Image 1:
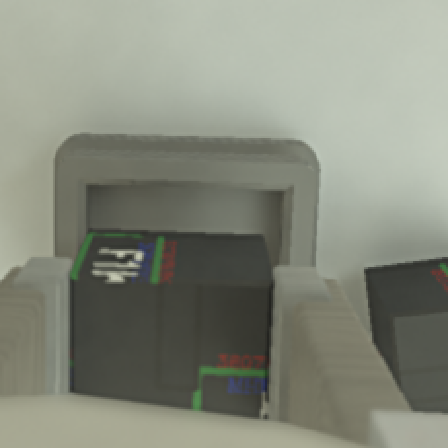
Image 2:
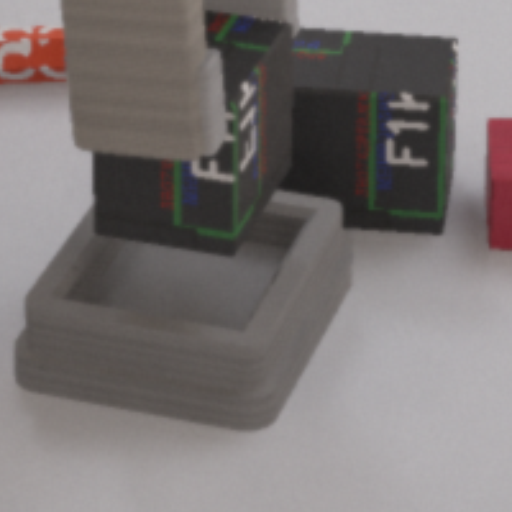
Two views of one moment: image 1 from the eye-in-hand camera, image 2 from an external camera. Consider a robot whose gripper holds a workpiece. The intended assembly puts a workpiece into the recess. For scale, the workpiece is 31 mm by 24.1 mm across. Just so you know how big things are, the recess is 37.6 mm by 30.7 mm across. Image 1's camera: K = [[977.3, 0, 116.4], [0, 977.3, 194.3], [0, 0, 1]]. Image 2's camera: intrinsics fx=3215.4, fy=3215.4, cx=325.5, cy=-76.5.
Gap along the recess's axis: 10.7 mm
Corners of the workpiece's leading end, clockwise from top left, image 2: [160, 150], [286, 170], [231, 257], [99, 235]

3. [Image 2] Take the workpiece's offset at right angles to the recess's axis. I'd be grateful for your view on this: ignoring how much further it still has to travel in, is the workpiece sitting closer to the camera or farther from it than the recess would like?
closer

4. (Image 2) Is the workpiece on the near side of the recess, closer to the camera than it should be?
Yes
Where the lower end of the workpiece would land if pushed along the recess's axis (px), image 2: [195, 257]
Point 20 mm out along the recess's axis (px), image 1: [179, 302]
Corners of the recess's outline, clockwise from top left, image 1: [84, 185], [285, 192], [277, 346], [84, 338]
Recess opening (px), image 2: [187, 251]
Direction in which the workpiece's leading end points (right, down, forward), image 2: [-0.01, 0.90, 0.43]
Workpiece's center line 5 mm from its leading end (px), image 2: [194, 176]
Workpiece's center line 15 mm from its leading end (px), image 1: [171, 323]
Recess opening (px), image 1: [182, 267]
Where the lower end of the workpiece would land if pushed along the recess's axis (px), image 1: [175, 276]
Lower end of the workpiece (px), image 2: [194, 202]
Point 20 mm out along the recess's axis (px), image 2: [186, 148]

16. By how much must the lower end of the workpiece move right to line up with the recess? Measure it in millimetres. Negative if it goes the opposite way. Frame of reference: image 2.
-1.4

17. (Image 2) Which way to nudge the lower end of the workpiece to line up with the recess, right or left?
Left
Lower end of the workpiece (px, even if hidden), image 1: [173, 294]
